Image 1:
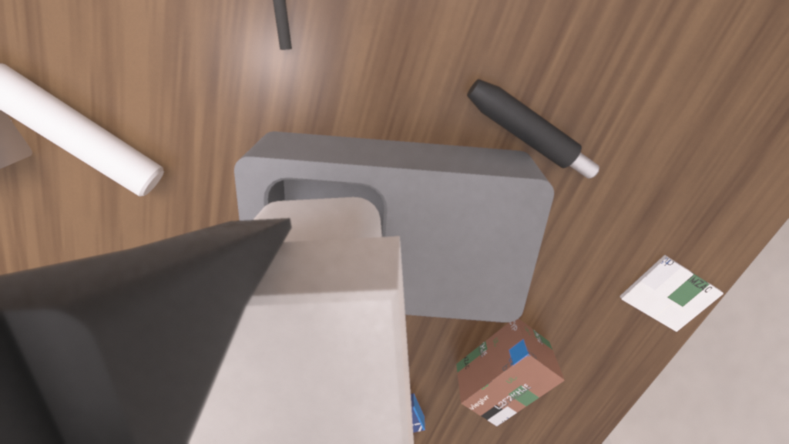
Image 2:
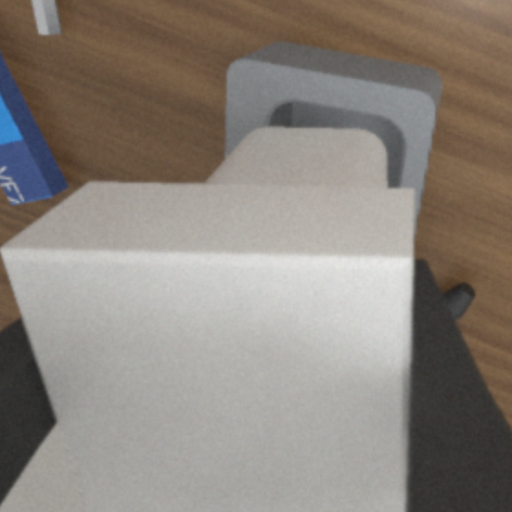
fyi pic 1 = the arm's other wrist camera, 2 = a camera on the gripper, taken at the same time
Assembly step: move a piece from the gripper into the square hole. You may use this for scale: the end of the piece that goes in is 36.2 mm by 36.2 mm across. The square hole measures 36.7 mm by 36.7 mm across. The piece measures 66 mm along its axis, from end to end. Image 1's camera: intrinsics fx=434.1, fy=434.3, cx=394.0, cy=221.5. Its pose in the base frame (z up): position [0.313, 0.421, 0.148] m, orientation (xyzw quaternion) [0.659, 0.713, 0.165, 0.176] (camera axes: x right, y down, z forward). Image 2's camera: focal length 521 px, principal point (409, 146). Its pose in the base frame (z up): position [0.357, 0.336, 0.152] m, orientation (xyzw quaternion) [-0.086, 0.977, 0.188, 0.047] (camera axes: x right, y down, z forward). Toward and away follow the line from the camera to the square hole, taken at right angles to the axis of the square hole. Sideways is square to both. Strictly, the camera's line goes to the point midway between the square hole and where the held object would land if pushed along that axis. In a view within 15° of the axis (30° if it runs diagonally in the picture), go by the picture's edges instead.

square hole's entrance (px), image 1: (325, 235)
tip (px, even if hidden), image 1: (324, 253)
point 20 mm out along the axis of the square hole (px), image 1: (313, 270)
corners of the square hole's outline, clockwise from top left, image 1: (265, 178), (385, 188), (379, 286), (272, 277)
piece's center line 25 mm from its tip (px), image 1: (307, 297)
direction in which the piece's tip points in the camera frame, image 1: [0.03, -0.38, 0.93]
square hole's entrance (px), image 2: (330, 174)
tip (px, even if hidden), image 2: (317, 192)
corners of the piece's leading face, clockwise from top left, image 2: (244, 129), (382, 132), (383, 250), (258, 247)
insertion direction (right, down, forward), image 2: [0.12, -0.36, 0.92]
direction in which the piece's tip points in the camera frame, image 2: [0.03, -0.38, 0.93]
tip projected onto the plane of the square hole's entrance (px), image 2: (326, 177)
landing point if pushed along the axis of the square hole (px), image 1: (329, 238)
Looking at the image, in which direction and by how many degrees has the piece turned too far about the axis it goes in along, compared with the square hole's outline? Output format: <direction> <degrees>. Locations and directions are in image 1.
counterclockwise 8.0
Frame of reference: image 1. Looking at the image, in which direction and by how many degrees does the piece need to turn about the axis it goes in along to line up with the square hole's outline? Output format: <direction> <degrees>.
clockwise 8.0
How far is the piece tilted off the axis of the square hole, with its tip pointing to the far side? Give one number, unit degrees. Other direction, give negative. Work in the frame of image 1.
5.6
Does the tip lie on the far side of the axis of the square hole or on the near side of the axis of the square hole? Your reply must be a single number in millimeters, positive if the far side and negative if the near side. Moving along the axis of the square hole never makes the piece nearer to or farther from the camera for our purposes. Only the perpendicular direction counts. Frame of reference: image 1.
0.6
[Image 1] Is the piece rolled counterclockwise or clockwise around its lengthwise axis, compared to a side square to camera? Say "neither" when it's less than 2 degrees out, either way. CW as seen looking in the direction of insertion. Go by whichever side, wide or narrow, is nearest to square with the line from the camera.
counterclockwise
